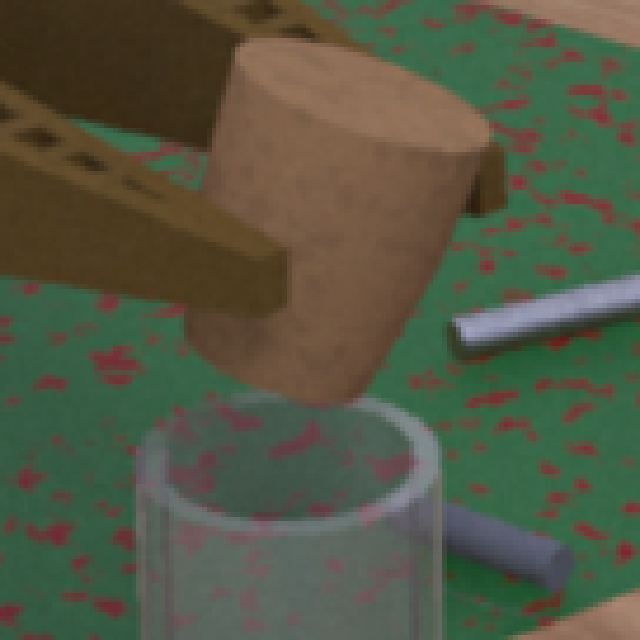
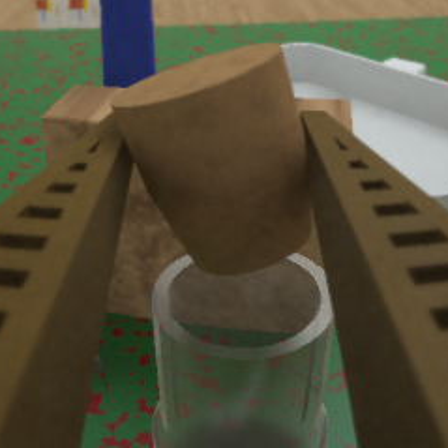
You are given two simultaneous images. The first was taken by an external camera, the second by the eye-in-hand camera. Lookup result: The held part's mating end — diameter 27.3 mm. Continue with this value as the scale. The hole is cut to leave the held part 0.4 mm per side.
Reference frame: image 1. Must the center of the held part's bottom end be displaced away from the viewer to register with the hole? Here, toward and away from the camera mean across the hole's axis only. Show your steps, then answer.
Image 1: leading end at (275, 358), hole at (288, 458)
Image 2: leading end at (252, 242), hole at (244, 294)
Let g be the gap along the axis, d the offset away from image 1's camera, and s the offset to the right in image 1
s ≈ -1.2 mm
In image 1 it looks 10.7 mm out along the axis: 0.88 g + 0.47 d = 10.7
In image 2 it looks 9.3 mm out along the axis: 0.76 g - 0.5 d + 0.42 s = 9.3
Solving: g = 12.5 mm, d = -0.6 mm
Answer: yes
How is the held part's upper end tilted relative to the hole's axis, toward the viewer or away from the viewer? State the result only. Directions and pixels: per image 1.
away
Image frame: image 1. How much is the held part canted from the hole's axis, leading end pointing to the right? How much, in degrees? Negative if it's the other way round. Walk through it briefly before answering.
Leading end at (275, 358)
30 mm back along its center line: (360, 104)
If it were straight, that would be at (268, 101)
The difference has a component of 92.2 px to the right
At about 9.37 px/mm, that's 92.2 / 9.37 = 9.8 mm
Its upper end leans asin(9.8 / 30) = 19° that way, so its leading end points to the left
Answer: -19
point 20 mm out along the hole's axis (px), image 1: (284, 291)
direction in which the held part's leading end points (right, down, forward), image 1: [-0.31, 0.93, 0.19]
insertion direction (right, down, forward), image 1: [0.02, 0.95, 0.30]
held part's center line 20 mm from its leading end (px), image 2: (217, 137)
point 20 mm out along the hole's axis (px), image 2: (245, 204)
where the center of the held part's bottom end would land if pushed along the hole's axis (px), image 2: (251, 295)
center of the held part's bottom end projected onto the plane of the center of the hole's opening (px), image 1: (277, 461)
